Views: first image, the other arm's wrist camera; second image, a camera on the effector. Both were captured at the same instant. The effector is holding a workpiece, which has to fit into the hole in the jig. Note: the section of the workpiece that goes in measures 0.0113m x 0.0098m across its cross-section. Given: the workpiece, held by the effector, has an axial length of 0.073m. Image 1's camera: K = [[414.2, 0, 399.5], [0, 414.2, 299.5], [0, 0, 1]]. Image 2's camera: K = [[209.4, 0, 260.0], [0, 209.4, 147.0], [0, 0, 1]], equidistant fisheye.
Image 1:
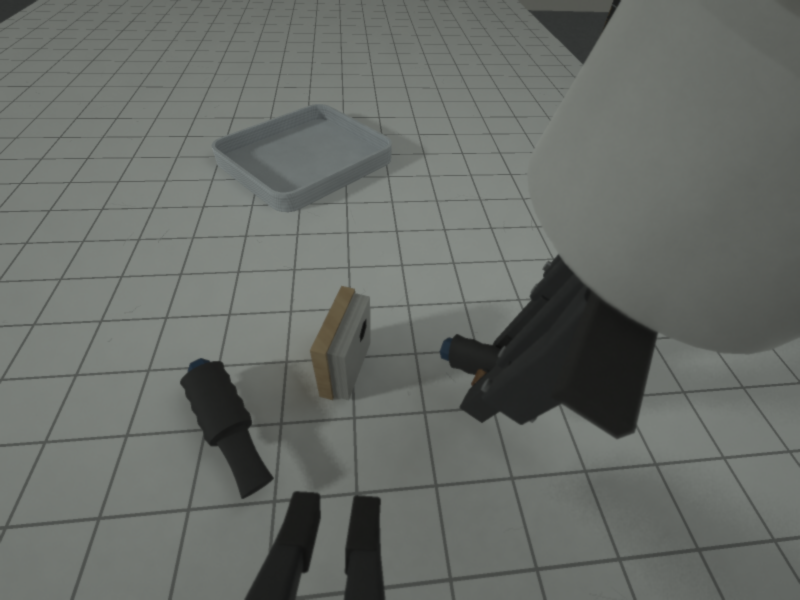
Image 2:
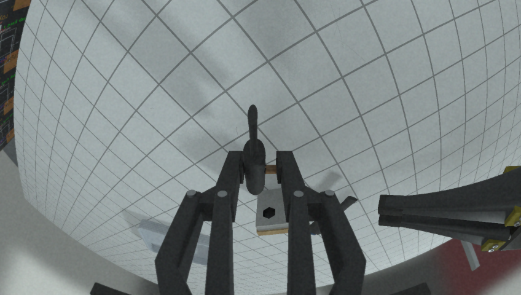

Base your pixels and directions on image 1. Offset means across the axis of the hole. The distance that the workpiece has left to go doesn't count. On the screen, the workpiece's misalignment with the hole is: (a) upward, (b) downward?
(a) upward
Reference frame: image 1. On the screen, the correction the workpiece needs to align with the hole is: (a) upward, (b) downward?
(b) downward
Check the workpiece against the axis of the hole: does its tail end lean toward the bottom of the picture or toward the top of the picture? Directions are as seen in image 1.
down
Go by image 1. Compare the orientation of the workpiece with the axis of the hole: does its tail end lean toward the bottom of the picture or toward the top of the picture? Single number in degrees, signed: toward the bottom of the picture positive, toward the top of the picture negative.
+5
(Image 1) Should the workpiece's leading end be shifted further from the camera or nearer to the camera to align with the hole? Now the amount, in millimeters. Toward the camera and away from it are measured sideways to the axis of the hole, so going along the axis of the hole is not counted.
further, 1.6 mm
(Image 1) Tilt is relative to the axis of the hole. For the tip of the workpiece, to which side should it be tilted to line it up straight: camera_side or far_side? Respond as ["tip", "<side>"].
["tip", "camera_side"]
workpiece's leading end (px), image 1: (444, 347)
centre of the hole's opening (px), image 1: (363, 330)
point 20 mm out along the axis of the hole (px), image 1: (400, 339)
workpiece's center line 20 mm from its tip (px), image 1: (482, 360)
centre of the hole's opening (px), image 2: (269, 212)
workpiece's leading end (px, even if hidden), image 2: (255, 185)
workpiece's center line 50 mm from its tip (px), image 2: (253, 144)
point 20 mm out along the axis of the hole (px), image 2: (263, 200)
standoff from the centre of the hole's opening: 42.2 mm
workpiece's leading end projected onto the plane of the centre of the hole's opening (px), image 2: (269, 214)
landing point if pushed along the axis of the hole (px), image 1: (363, 328)
